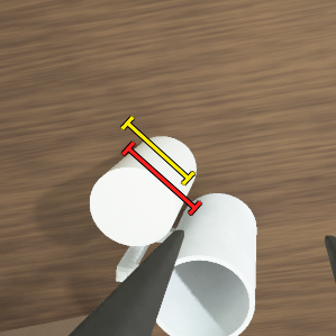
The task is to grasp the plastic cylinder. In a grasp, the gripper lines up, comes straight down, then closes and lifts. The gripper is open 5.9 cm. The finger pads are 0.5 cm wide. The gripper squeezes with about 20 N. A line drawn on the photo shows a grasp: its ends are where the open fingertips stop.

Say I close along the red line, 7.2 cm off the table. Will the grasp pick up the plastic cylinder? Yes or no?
No
